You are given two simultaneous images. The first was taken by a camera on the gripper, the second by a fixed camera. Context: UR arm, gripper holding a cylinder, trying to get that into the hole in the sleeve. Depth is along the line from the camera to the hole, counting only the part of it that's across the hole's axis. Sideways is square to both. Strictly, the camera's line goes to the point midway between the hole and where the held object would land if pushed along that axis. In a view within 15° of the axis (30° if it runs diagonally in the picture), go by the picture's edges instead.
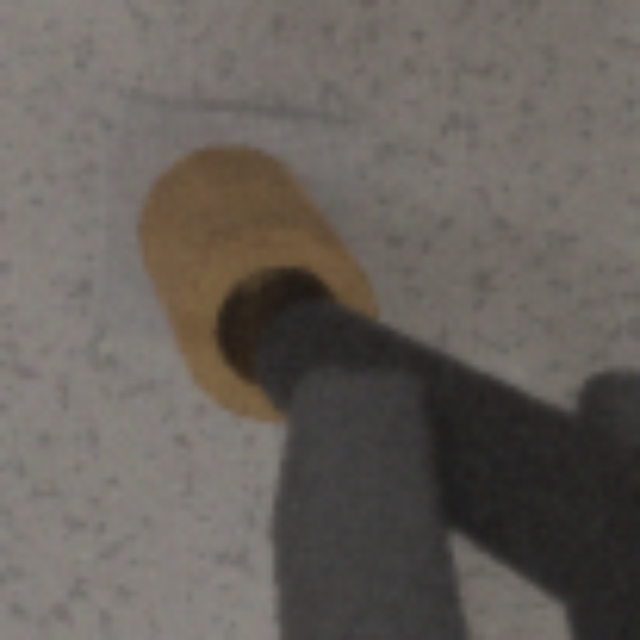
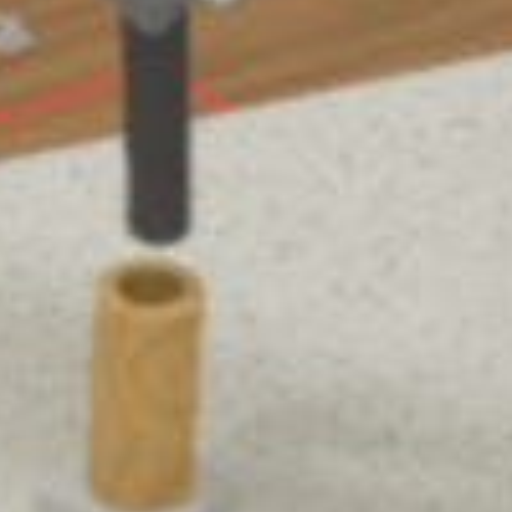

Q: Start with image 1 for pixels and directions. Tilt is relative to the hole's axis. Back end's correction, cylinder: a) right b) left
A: b
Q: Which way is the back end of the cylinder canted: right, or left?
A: It's canted right.
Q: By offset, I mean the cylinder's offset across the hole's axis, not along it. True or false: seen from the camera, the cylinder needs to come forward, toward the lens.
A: True
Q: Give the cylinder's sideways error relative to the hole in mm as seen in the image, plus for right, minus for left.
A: +0.8 mm
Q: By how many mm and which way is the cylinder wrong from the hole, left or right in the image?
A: 0.8 mm right
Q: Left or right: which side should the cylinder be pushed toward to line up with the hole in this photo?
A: left
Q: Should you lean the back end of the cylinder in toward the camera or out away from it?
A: away
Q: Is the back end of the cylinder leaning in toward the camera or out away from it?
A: toward
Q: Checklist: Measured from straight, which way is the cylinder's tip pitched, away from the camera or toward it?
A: The tip is pitched 4° away from the camera.
